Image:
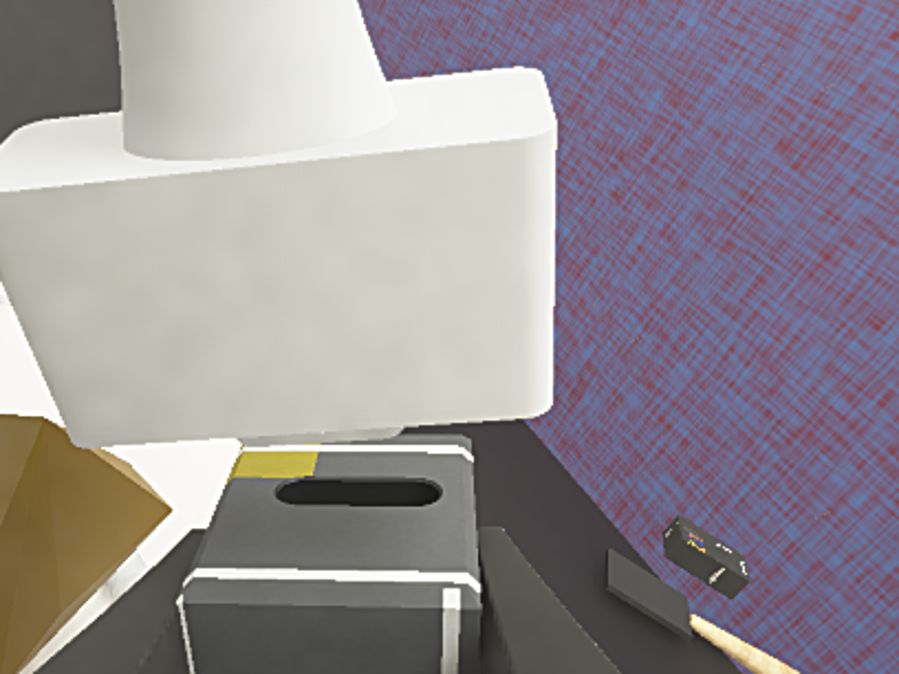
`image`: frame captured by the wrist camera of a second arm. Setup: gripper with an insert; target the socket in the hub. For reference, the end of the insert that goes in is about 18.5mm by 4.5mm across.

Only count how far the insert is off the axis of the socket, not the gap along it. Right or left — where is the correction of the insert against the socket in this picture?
Right

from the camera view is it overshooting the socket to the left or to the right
to the left

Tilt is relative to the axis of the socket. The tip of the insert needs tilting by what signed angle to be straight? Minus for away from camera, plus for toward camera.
+9°

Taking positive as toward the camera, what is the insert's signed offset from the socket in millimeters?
+13 mm

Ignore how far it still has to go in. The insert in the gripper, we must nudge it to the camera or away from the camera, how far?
Away from the camera, 13 mm.

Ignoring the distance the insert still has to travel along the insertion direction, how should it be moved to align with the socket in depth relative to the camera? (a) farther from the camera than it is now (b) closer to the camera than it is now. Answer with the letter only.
a

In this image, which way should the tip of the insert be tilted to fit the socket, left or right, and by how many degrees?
Left, 6 degrees

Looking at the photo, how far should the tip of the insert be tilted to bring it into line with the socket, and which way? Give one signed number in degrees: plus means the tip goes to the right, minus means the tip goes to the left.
-6°

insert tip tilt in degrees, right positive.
6
